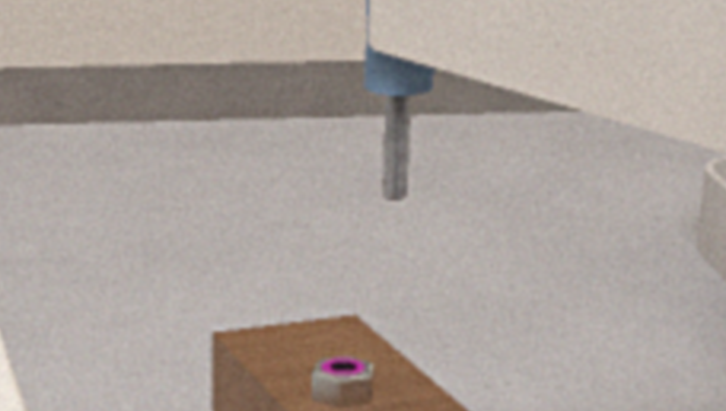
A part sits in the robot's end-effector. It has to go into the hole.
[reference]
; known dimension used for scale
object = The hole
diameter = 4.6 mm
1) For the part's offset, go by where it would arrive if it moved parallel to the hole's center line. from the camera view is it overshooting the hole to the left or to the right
to the right

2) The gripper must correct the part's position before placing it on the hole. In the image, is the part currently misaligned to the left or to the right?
To the right

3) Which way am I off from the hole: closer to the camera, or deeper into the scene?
Deeper into the scene.

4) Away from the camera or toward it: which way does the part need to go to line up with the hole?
toward
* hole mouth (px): [343, 366]
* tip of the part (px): [394, 198]
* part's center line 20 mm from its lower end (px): [399, 74]
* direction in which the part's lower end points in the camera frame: [0.00, 0.90, 0.45]
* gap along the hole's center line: 26 mm
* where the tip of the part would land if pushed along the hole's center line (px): [389, 347]
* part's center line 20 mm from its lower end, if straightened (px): [399, 74]
